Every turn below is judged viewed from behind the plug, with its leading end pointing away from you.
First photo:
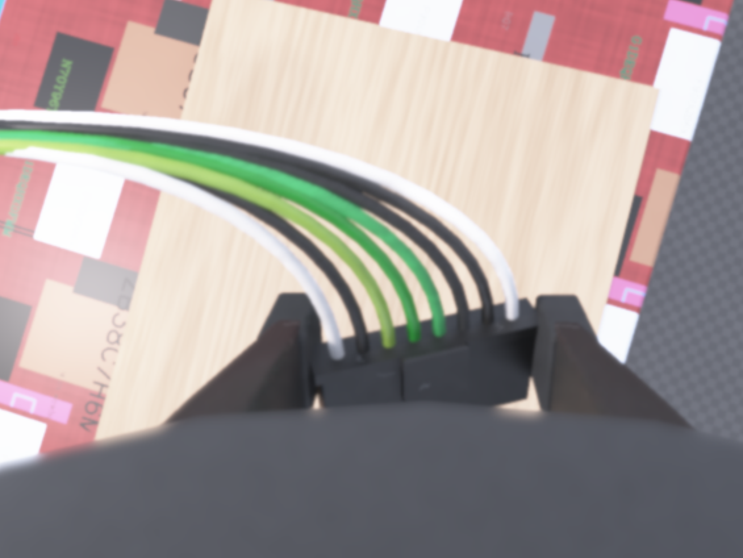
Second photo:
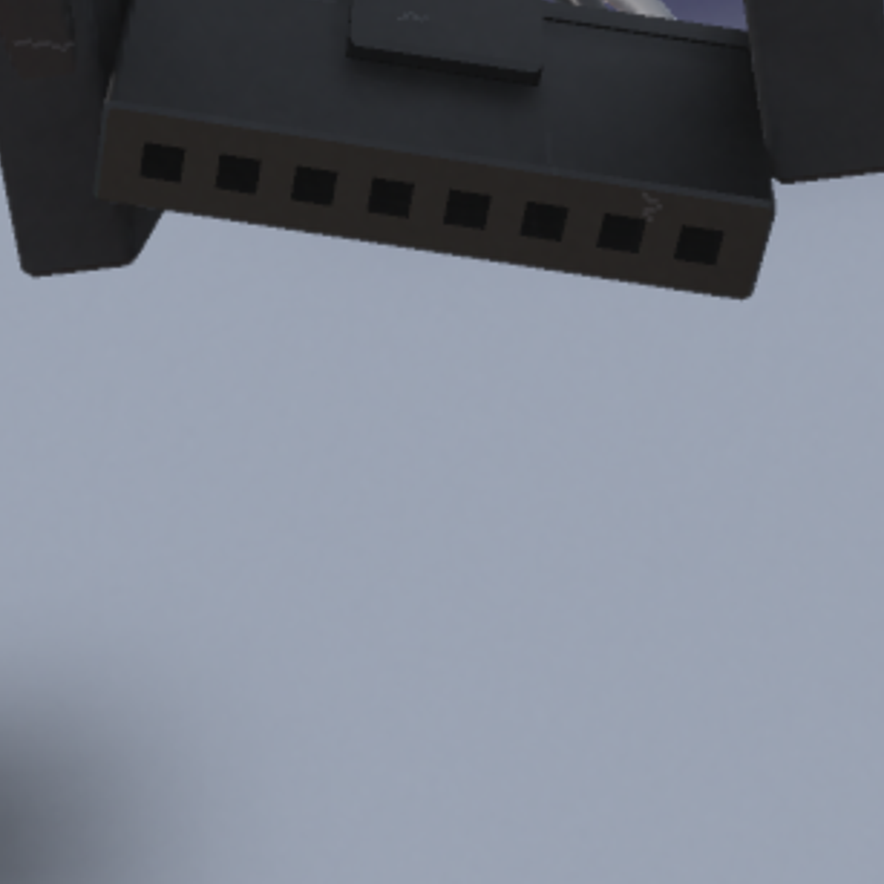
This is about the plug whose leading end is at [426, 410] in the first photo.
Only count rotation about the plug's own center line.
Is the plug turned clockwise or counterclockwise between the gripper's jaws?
counterclockwise
